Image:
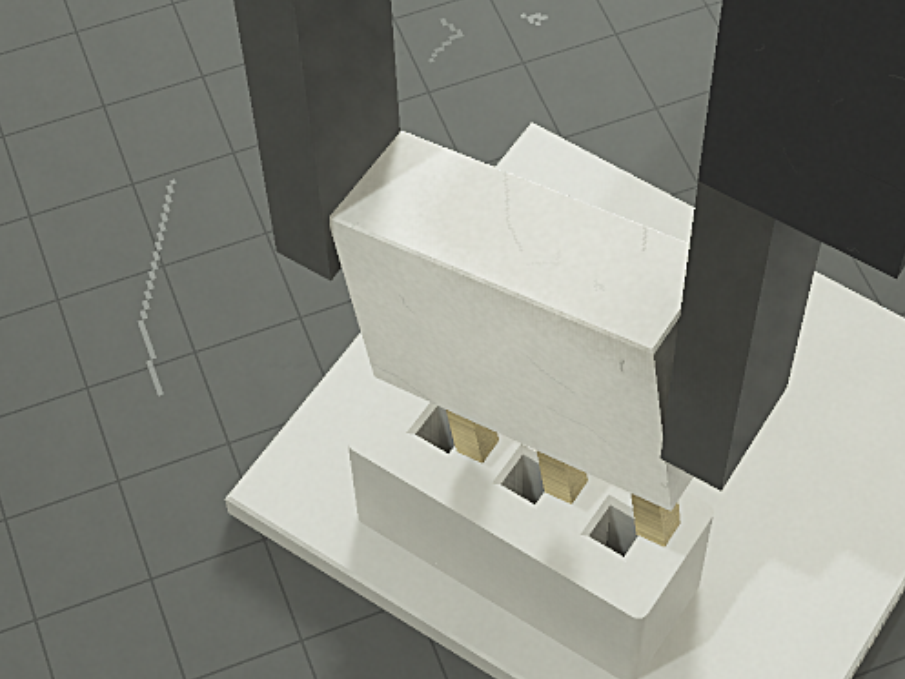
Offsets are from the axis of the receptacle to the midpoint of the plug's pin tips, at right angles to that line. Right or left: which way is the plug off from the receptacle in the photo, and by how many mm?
Right, 4.3 mm

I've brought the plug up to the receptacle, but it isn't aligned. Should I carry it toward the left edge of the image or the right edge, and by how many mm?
The left edge, 4.3 mm

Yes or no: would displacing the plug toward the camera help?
No

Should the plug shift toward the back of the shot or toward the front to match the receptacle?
Toward the back

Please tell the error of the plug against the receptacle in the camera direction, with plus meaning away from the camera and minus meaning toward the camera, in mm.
-3.1 mm

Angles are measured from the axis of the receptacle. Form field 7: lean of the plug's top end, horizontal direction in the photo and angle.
Left, 7°

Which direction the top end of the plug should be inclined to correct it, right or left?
It should be inclined to the right.

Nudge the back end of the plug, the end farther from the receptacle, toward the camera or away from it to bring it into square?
Toward the camera
